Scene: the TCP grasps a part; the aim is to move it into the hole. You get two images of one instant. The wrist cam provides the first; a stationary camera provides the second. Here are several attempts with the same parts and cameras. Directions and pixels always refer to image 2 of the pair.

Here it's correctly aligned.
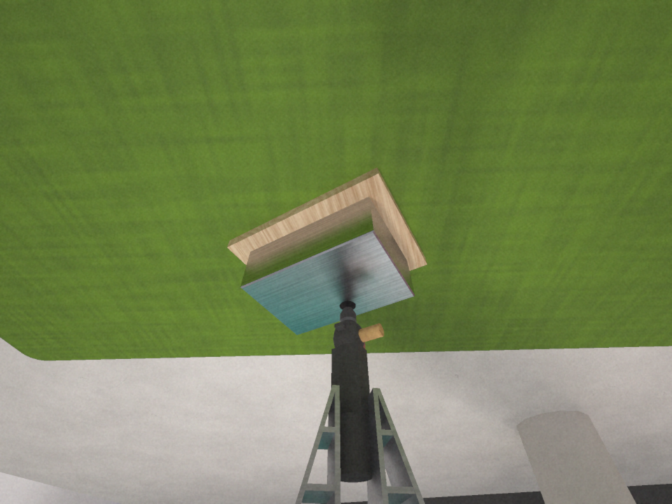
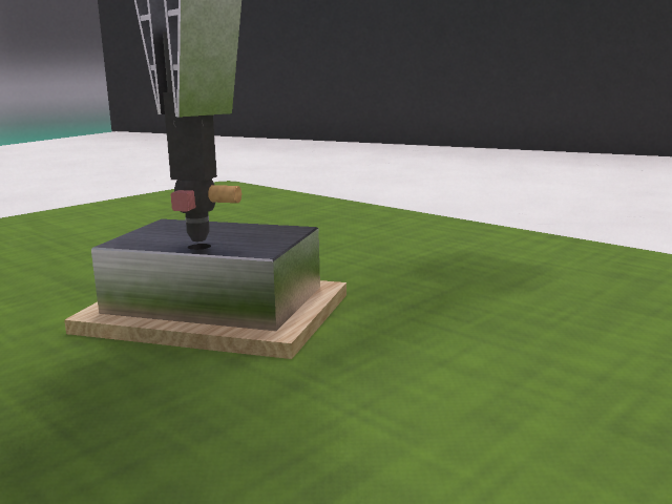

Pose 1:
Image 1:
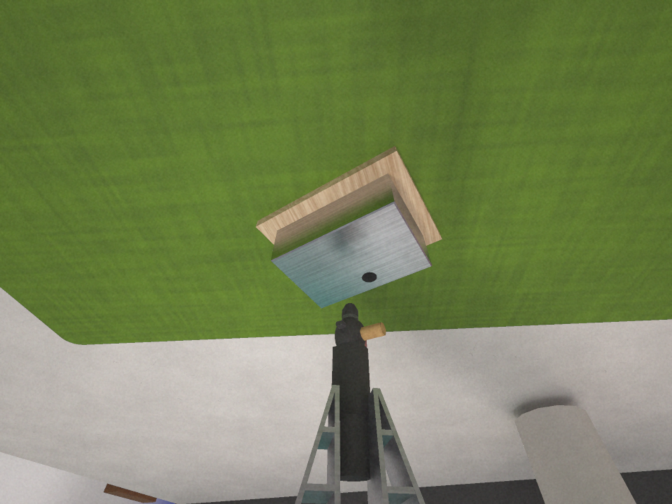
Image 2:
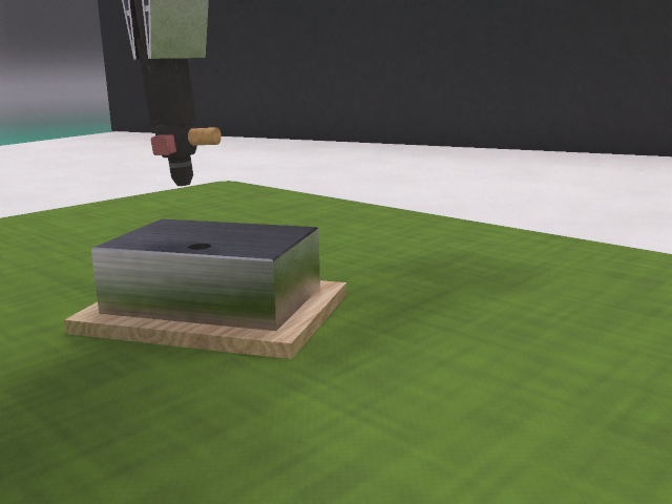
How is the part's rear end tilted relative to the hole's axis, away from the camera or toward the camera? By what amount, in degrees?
Toward, 1°
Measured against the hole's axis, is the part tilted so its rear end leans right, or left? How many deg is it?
Left, 4°

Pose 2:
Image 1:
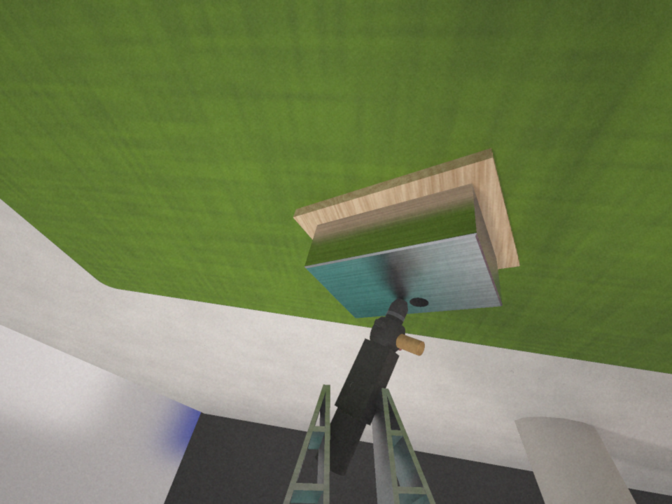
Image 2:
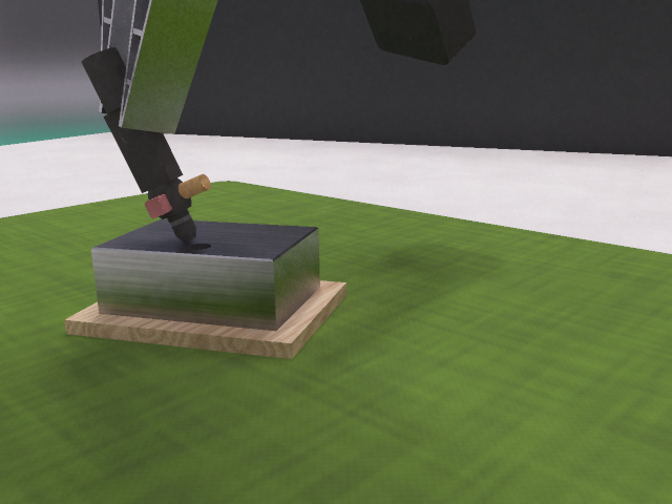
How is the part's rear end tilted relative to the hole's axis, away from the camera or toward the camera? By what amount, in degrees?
Away, 7°
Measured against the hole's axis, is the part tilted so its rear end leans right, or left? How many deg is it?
Left, 21°

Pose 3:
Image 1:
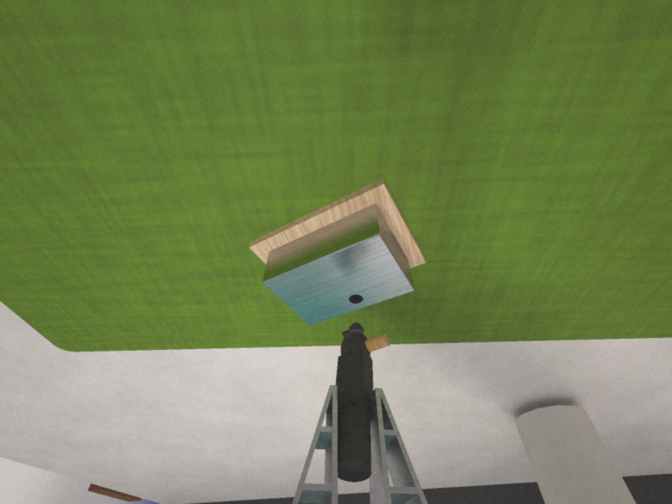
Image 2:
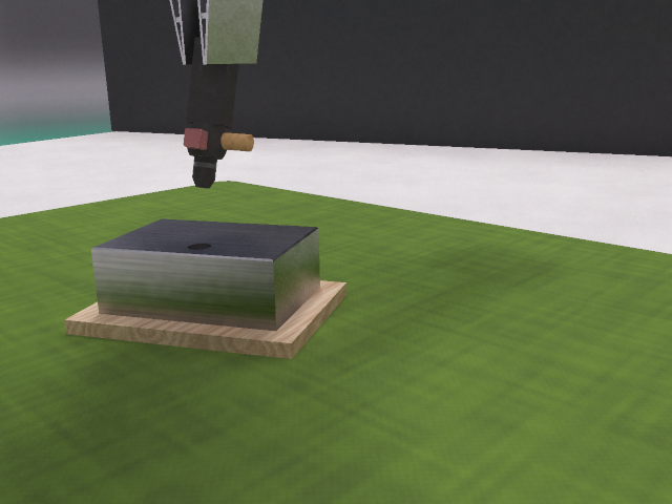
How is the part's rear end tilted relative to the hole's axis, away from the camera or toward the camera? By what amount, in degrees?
Away, 11°
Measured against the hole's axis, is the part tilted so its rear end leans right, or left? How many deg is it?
Right, 10°

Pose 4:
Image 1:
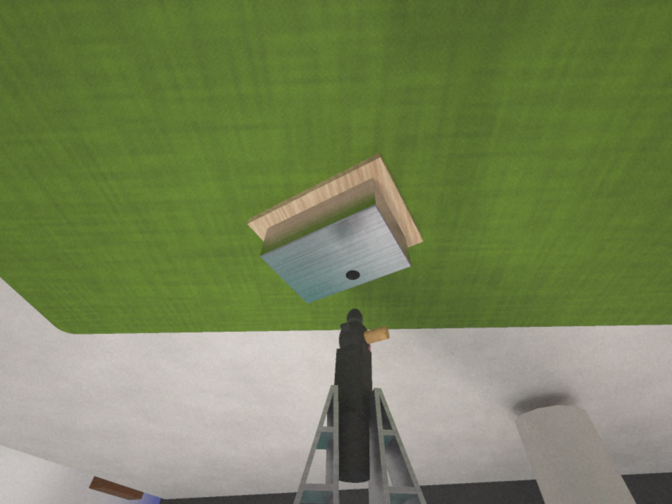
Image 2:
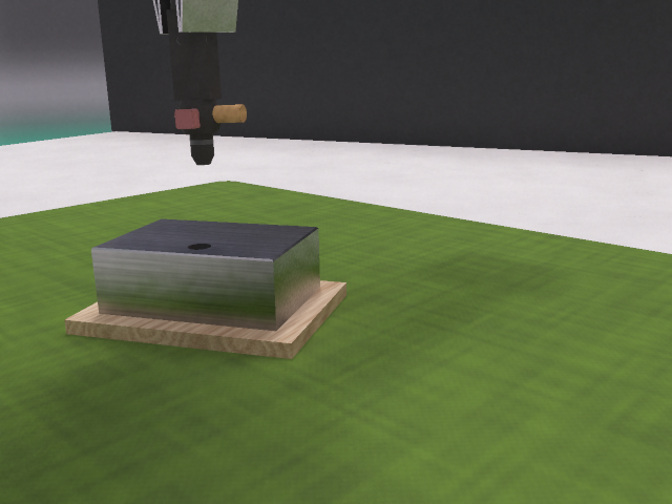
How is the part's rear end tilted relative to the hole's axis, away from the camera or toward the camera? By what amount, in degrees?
Away, 3°
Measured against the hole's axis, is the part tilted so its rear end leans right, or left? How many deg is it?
Left, 1°
